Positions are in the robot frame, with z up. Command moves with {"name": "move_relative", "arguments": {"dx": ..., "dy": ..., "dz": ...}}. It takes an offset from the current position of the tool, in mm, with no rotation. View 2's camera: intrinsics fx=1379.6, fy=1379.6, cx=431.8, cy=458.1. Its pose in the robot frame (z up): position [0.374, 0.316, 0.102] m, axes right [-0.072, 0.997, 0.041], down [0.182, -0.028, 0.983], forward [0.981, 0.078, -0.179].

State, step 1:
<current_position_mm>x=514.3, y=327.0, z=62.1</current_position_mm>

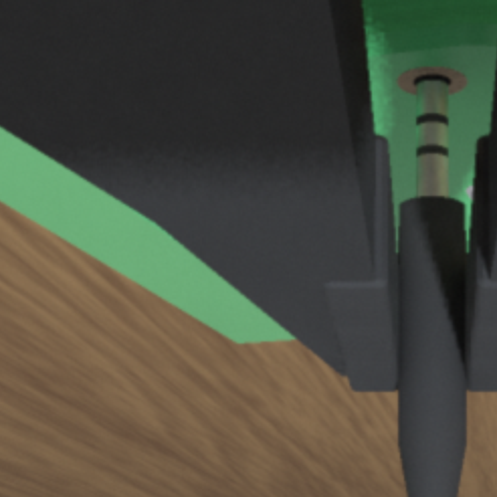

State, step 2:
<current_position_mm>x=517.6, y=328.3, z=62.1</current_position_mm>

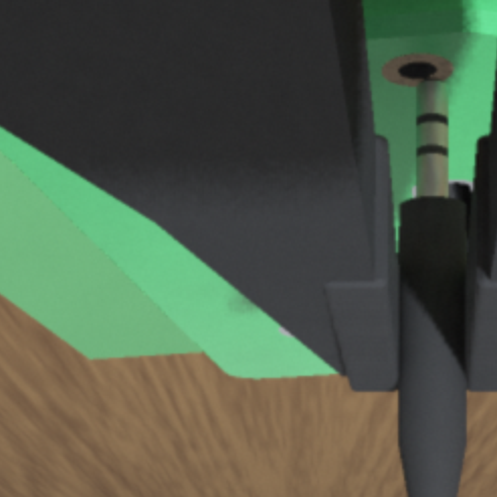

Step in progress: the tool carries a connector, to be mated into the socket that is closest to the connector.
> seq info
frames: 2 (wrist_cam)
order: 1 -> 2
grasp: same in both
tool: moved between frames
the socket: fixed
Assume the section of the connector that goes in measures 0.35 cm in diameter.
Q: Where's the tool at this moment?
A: x=517.6, y=328.3, z=62.1
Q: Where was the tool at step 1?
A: x=514.3, y=327.0, z=62.1
